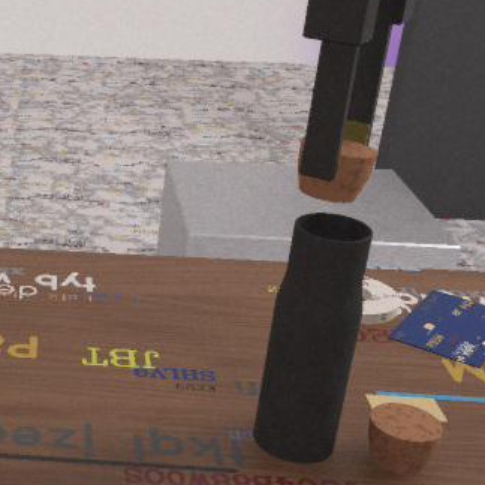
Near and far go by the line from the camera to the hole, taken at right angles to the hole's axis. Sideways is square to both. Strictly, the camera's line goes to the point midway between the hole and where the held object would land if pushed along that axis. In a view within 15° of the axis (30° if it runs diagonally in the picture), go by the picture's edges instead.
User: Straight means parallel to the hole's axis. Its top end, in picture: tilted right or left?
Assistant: right

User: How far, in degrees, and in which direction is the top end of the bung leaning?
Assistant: 4° to the right

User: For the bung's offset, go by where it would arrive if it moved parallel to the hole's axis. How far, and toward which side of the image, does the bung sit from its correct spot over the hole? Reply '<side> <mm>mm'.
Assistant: left 5.7mm

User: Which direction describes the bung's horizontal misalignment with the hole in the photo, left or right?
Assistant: Left

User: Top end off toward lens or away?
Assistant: away

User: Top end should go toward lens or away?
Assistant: toward

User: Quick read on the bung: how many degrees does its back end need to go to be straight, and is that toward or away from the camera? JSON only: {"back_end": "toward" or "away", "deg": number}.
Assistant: {"back_end": "toward", "deg": 5}
